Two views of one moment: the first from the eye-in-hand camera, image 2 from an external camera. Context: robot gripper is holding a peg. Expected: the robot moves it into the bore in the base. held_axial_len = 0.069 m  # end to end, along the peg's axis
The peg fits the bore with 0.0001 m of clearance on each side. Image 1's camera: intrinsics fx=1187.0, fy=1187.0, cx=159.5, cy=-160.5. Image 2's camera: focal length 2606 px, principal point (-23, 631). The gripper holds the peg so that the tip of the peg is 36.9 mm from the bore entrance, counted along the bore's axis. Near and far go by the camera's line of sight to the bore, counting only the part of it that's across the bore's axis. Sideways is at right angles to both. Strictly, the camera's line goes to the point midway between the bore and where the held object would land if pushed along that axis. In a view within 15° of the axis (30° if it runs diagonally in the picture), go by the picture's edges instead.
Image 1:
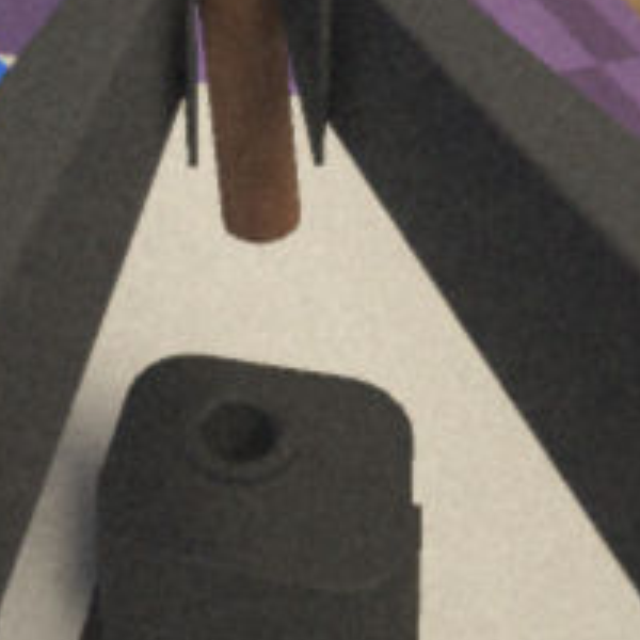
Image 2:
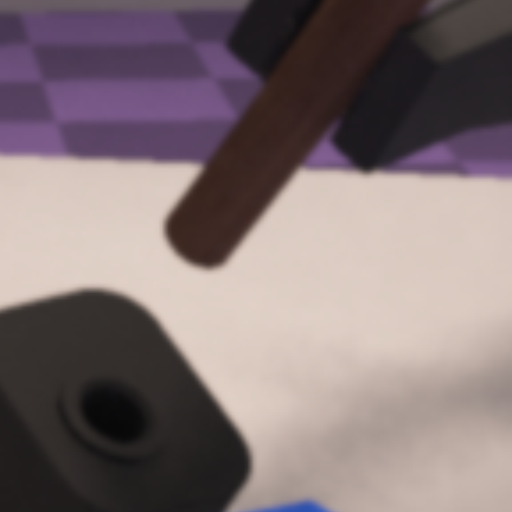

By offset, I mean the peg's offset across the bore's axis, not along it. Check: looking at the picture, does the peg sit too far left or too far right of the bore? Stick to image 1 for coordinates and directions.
Too far right

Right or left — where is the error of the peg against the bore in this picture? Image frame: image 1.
Right

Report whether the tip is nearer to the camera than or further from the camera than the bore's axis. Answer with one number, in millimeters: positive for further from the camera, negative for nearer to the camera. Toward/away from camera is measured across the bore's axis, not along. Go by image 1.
0.7
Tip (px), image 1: (261, 221)
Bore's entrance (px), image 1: (239, 425)
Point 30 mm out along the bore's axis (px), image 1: (240, 263)
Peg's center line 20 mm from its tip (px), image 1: (249, 99)
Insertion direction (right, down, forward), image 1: [0.02, 0.94, 0.33]
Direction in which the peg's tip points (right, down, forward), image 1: [0.11, 0.94, 0.32]
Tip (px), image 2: (195, 241)
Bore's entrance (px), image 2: (116, 411)
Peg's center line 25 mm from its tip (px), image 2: (277, 133)
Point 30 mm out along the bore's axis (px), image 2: (192, 285)
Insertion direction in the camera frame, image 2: [-0.35, 0.57, 0.74]
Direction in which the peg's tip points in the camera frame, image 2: [-0.41, 0.50, 0.76]
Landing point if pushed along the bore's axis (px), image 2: (101, 399)
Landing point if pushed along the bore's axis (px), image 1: (259, 423)

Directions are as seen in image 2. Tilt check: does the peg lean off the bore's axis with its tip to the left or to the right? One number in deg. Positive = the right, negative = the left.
-5

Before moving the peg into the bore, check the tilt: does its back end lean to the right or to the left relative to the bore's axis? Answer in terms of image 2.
Right
